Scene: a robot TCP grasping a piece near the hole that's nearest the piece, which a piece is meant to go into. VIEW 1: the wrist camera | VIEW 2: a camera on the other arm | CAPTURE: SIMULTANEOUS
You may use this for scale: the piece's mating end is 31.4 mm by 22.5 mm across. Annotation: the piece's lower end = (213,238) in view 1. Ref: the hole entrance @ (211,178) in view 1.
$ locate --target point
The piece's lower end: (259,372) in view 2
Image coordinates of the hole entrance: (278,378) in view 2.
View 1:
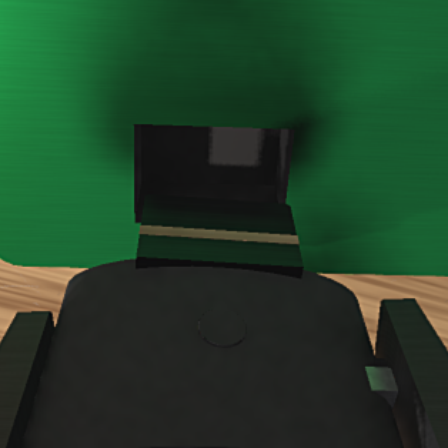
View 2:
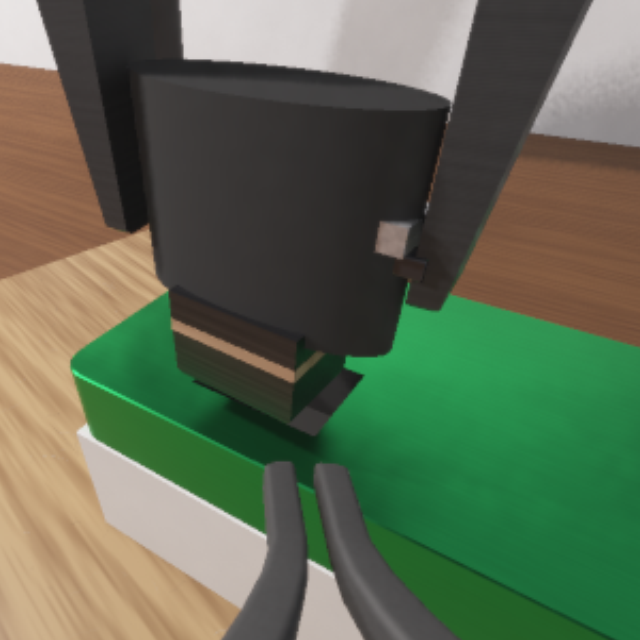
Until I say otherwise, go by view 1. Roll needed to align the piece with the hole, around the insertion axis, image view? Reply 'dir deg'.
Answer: ccw 3
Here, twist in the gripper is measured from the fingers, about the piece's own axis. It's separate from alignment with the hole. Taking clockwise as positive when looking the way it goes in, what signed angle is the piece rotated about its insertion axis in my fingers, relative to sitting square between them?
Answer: 7°
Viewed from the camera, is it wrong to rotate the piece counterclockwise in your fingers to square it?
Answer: No
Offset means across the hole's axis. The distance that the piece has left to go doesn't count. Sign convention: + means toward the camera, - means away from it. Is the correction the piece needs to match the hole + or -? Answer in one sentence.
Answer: The correction is +.
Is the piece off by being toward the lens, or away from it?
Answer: Away from the lens, 10.2 mm.
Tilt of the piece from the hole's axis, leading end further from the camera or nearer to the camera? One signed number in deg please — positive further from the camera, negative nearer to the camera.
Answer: 0
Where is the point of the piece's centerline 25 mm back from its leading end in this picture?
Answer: (215,321)
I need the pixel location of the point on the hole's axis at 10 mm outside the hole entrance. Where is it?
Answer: (212,203)
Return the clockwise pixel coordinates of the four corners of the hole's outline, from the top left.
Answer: (133,123), (294,129), (282,227), (134,223)
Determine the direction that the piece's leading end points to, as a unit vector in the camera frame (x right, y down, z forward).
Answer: [-0.03, -0.43, 0.90]
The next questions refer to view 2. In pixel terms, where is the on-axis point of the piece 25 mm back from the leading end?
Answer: (262,273)
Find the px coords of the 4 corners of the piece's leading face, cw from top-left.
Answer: (181,372), (237,330), (339,373), (288,424)
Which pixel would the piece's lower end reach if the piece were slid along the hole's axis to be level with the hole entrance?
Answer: (259,401)
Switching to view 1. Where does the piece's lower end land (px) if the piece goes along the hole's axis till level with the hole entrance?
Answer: (212,214)
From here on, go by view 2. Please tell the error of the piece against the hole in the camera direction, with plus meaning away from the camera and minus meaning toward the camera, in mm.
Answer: -9.1 mm
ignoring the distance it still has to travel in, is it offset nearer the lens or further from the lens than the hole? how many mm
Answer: nearer the lens, 9.1 mm
